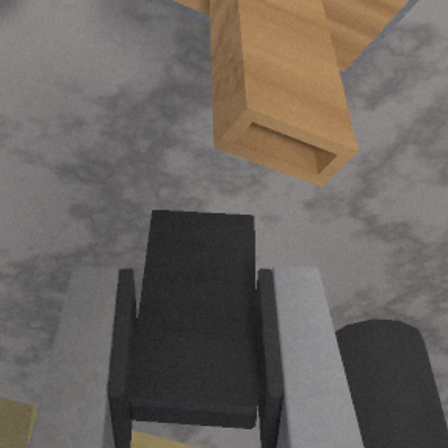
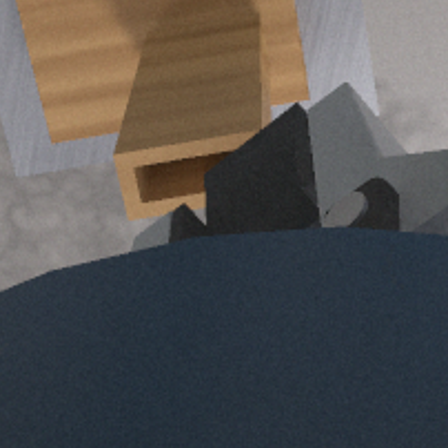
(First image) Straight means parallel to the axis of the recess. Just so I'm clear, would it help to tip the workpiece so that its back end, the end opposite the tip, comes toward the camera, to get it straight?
No

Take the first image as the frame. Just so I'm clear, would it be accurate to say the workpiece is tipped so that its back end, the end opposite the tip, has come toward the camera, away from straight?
Yes

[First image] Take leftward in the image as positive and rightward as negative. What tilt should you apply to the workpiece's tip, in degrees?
3°

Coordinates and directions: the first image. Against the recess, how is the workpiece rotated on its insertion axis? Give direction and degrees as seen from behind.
Anticlockwise 29°

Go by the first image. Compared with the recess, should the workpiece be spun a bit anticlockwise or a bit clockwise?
clockwise

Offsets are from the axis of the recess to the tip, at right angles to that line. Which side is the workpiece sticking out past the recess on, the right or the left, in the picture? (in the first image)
left

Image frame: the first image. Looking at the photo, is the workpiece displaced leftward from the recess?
Yes

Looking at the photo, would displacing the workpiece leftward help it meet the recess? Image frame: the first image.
No

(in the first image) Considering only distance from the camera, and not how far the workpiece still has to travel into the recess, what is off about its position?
It is too far from the camera

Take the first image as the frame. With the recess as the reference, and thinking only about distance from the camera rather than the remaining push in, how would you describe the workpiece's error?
Further from the camera than the target

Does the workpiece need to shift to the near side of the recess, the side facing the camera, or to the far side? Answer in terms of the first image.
near
